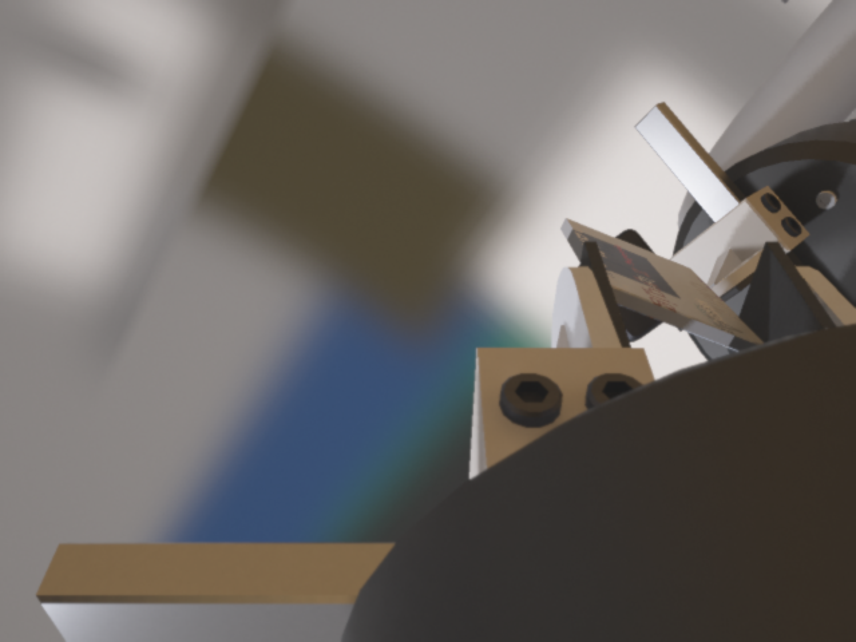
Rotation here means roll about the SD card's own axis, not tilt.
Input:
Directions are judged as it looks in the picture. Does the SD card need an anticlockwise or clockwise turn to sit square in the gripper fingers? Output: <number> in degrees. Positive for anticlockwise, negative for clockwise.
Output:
22
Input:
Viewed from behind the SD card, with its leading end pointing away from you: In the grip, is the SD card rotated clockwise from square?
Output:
Yes
